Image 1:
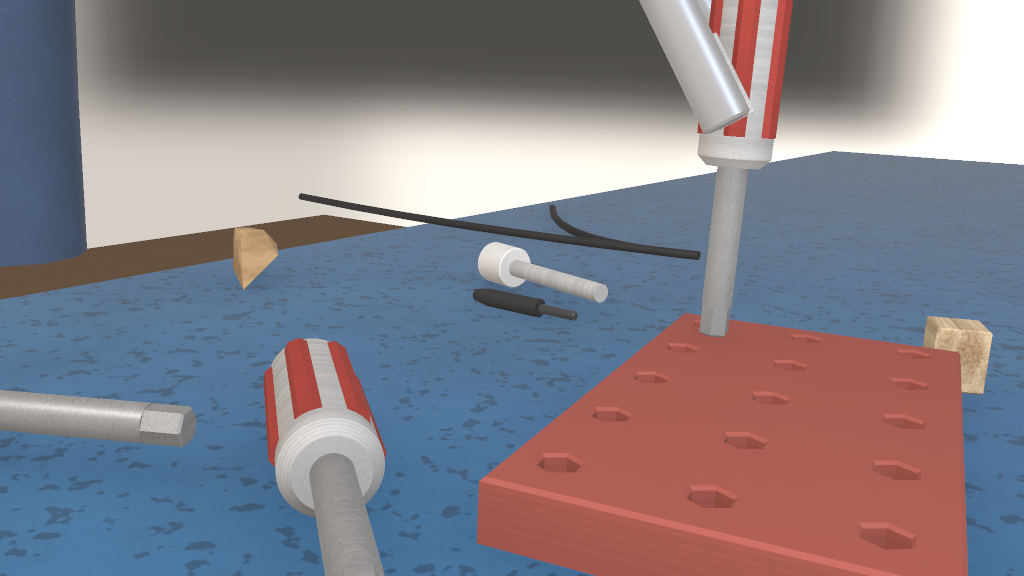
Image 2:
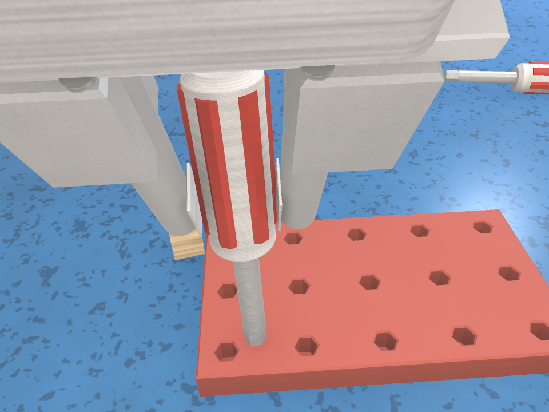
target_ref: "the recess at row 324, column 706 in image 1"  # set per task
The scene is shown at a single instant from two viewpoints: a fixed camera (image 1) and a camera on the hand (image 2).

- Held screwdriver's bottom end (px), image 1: [713, 334]
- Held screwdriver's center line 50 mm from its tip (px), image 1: [730, 187]
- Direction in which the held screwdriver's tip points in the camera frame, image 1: [-0.07, 0.98, 0.21]
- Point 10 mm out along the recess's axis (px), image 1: [709, 296]
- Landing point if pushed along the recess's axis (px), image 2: [255, 338]
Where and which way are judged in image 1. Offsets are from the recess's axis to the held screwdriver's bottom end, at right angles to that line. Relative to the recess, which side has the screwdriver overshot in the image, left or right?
Right
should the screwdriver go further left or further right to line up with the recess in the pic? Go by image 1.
further left
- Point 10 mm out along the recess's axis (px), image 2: [223, 337]
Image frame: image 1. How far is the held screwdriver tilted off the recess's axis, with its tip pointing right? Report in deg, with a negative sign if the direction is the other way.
-1
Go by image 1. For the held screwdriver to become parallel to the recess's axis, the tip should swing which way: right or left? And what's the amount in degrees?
Right, 1°
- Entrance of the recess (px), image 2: [225, 350]
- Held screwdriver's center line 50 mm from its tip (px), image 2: [245, 257]
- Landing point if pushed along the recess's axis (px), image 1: [713, 334]
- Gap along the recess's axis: 0 mm
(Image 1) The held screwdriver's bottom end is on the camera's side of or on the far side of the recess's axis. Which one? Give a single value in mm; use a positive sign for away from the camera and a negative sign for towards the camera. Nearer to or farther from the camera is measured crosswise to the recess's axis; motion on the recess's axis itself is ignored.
-14
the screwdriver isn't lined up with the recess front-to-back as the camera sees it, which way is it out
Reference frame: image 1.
forward, toward the camera
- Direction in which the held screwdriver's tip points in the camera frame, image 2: [0.05, 0.78, 0.63]
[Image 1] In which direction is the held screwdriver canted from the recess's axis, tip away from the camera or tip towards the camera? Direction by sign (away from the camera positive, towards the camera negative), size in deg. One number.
-1
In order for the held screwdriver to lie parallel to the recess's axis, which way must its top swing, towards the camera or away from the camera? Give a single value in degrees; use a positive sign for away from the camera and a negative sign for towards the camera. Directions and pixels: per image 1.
-1
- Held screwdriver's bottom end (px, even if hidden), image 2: [255, 338]
